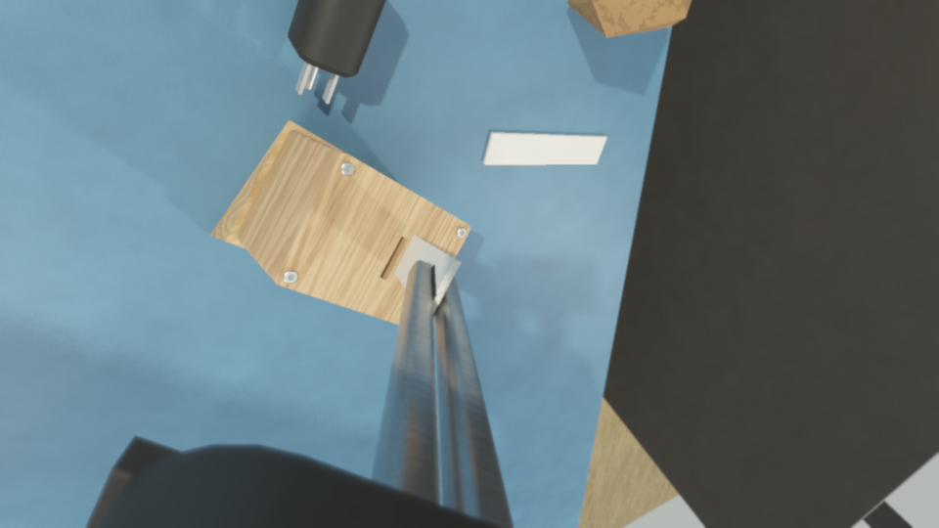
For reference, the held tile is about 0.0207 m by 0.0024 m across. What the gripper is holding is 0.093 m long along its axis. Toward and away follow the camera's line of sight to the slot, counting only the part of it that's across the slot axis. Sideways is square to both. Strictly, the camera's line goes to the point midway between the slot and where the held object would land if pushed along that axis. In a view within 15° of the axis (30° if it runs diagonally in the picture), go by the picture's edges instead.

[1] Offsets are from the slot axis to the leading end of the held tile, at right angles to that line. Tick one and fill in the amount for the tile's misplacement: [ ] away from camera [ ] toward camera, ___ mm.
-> Away from camera, 1.8 mm
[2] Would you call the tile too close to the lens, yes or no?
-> No
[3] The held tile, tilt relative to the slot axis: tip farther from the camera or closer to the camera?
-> farther
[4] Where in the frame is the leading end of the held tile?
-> [406, 254]
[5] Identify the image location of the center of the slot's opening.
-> [393, 258]
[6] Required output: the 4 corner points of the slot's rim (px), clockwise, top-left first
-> [401, 236], [408, 239], [386, 279], [379, 277]
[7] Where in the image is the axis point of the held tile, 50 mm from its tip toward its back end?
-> [421, 269]
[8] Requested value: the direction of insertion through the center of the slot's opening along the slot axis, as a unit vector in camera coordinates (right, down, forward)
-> [-0.60, -0.35, 0.72]
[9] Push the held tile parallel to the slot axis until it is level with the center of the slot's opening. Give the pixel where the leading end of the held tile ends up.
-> [402, 251]
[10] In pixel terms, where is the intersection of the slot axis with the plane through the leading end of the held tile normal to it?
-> [398, 261]
